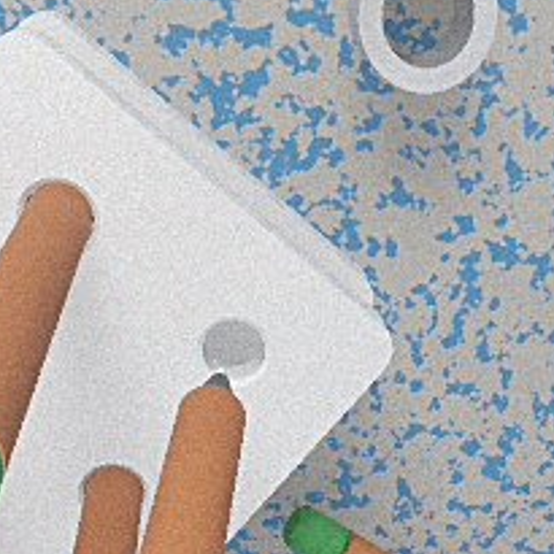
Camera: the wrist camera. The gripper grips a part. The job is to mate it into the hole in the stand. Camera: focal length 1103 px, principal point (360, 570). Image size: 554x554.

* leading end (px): (221, 370)
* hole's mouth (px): (234, 352)
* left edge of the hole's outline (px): (202, 353)
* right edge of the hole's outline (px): (265, 352)
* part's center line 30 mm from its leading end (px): (195, 493)
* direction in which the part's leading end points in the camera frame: [0.00, -0.61, 0.80]
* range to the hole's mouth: 16.3 cm
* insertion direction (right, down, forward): [-0.11, -0.52, 0.84]
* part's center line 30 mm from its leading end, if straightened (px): (224, 470)
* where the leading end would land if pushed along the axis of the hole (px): (221, 342)
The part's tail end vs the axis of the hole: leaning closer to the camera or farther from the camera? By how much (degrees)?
farther, 5.7°
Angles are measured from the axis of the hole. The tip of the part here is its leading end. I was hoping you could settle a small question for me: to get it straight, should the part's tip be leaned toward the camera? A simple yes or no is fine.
No
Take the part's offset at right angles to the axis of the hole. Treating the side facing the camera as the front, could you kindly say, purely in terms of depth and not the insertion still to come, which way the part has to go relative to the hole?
Toward the back
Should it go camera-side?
No.
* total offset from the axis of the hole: 2.4 mm
